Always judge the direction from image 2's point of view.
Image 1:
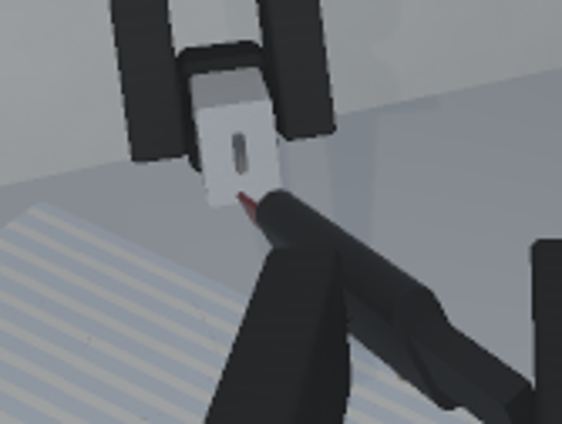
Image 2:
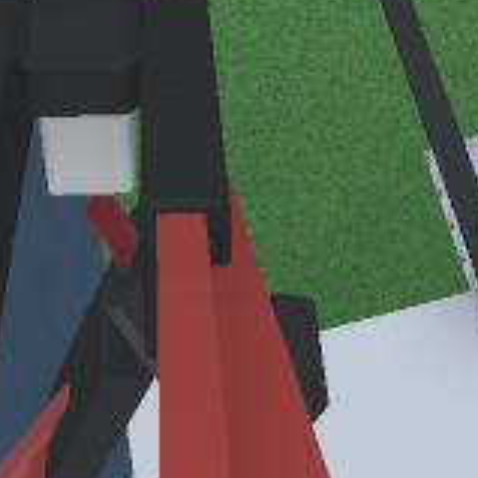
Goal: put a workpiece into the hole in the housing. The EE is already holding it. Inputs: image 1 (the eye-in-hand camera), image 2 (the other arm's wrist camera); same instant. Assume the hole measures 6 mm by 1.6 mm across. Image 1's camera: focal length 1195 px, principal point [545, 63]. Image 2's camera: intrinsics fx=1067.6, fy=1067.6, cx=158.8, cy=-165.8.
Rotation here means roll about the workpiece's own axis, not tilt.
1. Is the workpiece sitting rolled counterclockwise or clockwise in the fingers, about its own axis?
clockwise
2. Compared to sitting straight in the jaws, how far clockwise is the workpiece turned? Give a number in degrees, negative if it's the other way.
22
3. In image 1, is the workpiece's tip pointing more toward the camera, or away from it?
away
